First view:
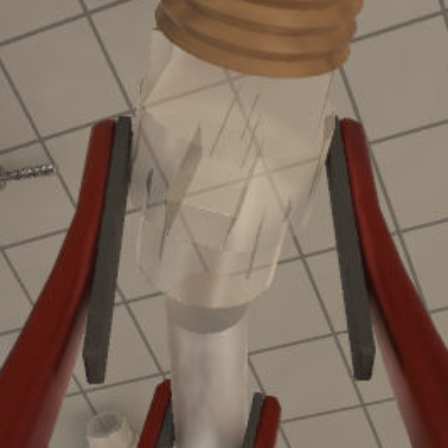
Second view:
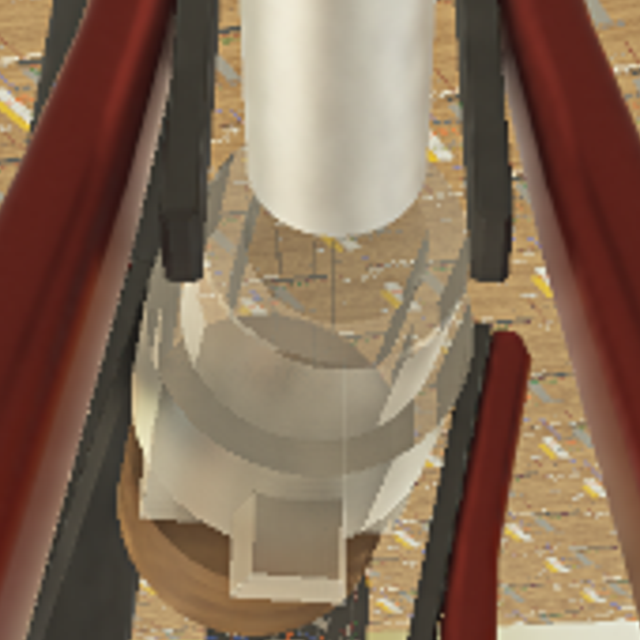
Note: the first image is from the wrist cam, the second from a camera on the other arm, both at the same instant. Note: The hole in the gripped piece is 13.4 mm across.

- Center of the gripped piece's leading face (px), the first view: [205, 260]
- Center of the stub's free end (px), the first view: [206, 301]
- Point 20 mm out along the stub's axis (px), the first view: [203, 201]
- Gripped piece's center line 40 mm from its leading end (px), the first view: [258, 4]
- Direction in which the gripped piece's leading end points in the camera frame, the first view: [-0.19, 0.81, 0.56]
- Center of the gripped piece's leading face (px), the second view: [336, 236]
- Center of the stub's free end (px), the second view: [337, 161]
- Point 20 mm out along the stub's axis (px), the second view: [336, 325]
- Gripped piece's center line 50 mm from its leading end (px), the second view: [250, 502]
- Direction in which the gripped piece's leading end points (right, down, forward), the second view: [0.17, -0.64, -0.75]
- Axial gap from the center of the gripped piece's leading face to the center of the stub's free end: 8.7 mm
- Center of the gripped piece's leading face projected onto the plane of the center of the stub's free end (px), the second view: [337, 161]
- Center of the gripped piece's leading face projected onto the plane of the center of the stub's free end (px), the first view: [206, 301]
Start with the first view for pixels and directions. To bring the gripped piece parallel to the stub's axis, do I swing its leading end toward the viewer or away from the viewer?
Away
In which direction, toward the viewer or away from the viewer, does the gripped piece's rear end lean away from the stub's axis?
Away
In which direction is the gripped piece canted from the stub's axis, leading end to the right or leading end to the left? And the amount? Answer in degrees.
Left, 10 degrees
